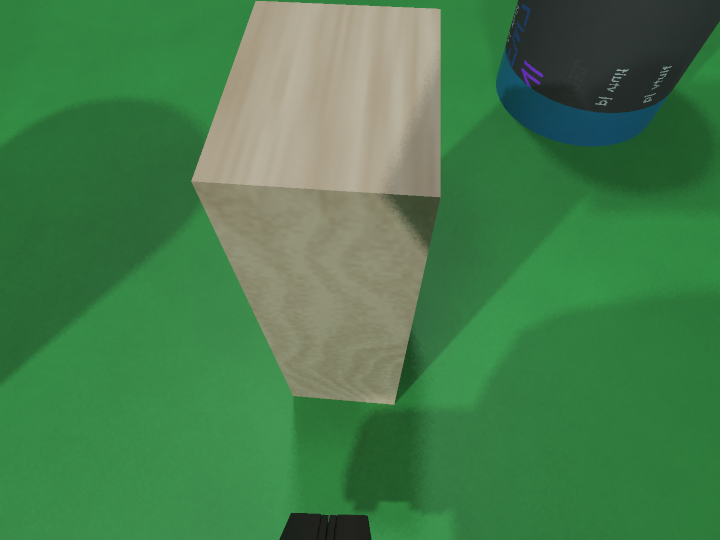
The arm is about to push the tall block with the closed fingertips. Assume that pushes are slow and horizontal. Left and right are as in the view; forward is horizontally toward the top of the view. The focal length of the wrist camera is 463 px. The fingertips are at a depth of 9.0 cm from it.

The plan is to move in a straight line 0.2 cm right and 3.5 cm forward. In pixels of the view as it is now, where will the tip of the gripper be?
[343, 364]

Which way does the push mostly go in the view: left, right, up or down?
up

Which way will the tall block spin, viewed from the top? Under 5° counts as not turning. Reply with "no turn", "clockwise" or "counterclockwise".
no turn

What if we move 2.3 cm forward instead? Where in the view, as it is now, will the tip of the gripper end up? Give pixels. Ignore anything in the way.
[332, 415]

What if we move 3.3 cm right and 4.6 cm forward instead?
[468, 321]
